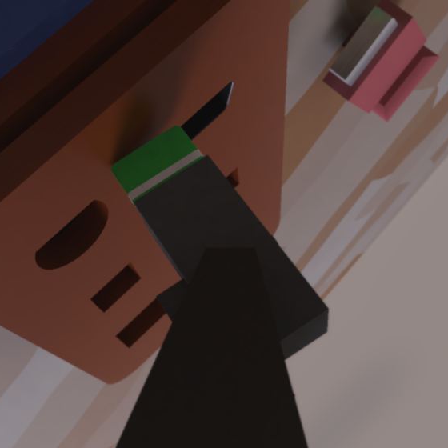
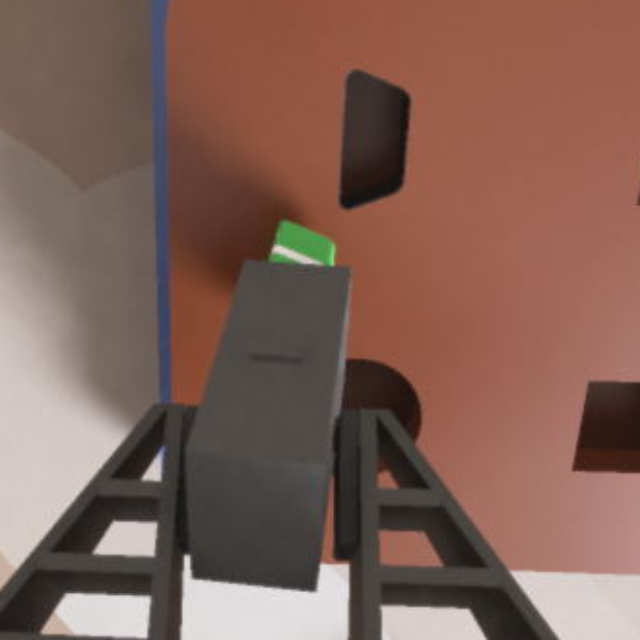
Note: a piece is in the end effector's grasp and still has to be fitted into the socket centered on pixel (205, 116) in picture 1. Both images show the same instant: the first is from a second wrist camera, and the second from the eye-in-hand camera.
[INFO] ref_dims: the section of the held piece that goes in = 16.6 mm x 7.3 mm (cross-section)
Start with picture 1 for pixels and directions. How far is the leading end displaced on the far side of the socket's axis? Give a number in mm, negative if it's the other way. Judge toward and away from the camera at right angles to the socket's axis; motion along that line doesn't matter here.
-13
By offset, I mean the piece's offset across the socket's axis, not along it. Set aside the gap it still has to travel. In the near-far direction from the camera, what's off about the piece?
It's too near the camera.
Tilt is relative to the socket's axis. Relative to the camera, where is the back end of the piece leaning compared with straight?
Toward the camera
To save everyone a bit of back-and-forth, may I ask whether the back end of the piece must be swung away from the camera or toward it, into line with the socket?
Away
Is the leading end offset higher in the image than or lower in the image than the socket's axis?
Lower
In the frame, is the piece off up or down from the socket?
down
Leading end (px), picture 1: [148, 154]
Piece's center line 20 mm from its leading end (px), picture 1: [198, 224]
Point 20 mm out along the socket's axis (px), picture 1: [270, 171]
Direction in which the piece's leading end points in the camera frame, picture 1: [-0.52, -0.75, 0.40]
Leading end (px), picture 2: [305, 276]
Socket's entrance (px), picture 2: [374, 142]
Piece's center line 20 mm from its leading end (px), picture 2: [288, 357]
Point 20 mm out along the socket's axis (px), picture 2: [388, 177]
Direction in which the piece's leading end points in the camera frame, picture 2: [0.17, -0.61, 0.77]
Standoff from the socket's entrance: 2 mm
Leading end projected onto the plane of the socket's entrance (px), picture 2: [305, 271]
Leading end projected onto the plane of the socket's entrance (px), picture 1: [141, 148]
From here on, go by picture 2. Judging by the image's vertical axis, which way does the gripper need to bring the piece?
Up
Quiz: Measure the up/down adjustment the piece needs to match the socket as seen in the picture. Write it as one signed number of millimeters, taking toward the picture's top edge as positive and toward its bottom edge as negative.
+17 mm
